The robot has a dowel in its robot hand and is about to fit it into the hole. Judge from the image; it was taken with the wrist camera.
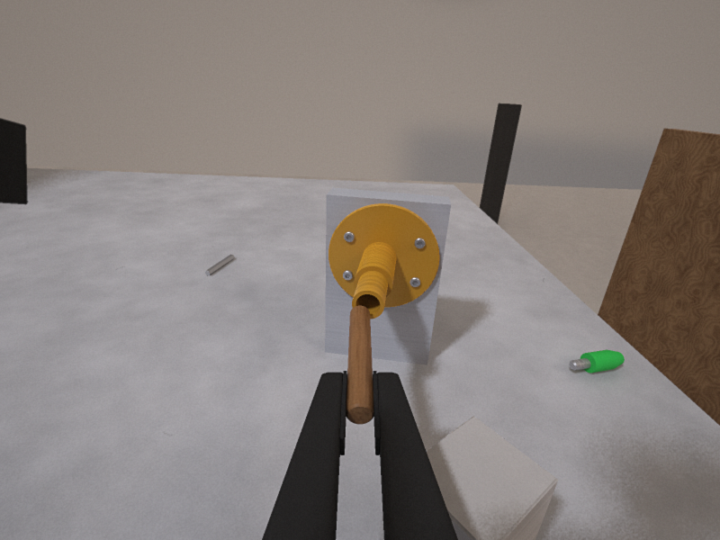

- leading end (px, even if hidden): (359, 313)
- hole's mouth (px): (368, 305)
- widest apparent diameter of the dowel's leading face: 17 px
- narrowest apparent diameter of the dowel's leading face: 14 px
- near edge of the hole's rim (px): (370, 294)
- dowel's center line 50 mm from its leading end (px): (359, 414)
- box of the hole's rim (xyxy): [355, 294, 380, 315]
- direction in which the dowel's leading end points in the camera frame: [0.00, -0.44, 0.90]
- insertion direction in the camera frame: [0.14, -0.41, 0.90]
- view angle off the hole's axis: 30°
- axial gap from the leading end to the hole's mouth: 1.5 mm
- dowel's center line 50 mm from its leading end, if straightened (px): (334, 408)
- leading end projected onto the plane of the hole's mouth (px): (360, 311)

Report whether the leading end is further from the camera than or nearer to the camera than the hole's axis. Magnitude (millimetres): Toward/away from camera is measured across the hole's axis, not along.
further, 3.6 mm

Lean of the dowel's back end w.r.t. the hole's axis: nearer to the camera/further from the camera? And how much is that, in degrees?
0°

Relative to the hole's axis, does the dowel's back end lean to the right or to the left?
right
